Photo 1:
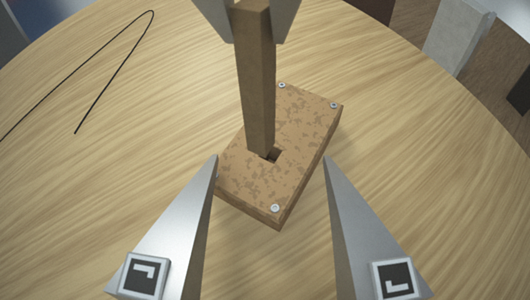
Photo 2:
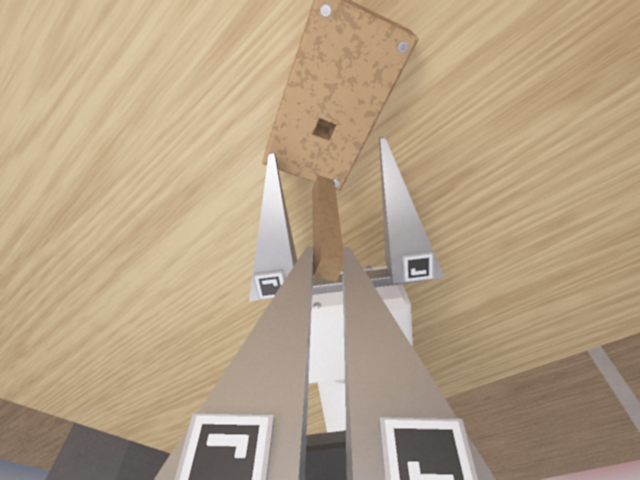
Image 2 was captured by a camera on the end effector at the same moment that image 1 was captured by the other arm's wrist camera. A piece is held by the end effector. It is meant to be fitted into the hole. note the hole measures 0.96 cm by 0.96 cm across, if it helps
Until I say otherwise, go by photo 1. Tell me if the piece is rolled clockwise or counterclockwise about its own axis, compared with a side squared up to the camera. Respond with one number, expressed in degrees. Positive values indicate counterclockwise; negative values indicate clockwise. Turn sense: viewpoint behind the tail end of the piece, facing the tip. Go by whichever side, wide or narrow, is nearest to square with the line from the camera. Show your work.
Across its tip, its midline runs from (252, 142) to (270, 150)
Square to the camera, that would run from (251, 147) to (271, 146)
So it's rolled about 32° clockwise
Answer: -32

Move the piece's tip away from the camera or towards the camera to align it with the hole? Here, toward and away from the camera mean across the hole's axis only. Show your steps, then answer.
Photo 1: tip at (261, 146), hole at (270, 153)
Photo 2: tip at (323, 185), hole at (324, 130)
Let g be the gap along the axis, d the offset away from photo 1's camera, and s the offset to the right in photo 1
s ≈ -4.1 mm
In photo 1 it looks 3.1 mm out along the axis: 0.51 g + 0.86 d + 0.03 s = 3.1
In photo 2 it looks 25.1 mm out along the axis: 0.39 g - 0.9 d - 0.2 s = 25.1
Solving: g = 29.9 mm, d = -14.0 mm
Answer: away

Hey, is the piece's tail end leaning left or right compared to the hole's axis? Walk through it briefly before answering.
Tip at (261, 146)
50 mm back along its center line: (255, 39)
If it were straight, that would be at (247, 45)
The difference has a component of 7.9 px right
At about 3.79 px/mm, that's 7.9 / 3.79 = 2.1 mm
Its tail end leans asin(2.1 / 50) = 2° that way, so its tip points left
Answer: right

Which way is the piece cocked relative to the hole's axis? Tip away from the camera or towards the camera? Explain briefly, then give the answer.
If it were straight, the piece would be seen about 32° from end-on
It's seen about 35° from end-on
Its tail end leans 35 - 32 = 3° away from the camera, so its tip points towards the camera
Answer: towards

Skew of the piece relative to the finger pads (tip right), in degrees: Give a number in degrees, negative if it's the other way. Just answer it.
-3

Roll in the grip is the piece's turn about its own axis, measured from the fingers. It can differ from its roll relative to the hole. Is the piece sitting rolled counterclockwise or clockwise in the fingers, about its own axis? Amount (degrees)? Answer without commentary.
20 degrees clockwise
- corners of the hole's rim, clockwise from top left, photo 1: (267, 143), (282, 150), (274, 163), (258, 156)
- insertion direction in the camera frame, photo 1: [0.06, 0.52, 0.85]
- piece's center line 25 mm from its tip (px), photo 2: (325, 213)
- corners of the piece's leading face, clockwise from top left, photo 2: (317, 174), (334, 180), (328, 194), (312, 189)
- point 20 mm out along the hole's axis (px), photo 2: (324, 147)
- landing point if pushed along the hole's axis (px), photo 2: (323, 155)
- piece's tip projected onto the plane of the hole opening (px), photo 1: (265, 177)

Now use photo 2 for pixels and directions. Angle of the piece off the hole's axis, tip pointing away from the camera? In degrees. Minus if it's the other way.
3

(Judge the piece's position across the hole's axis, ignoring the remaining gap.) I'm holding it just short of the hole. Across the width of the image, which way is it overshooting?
To the left.

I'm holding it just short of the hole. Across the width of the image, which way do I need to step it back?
To the right.
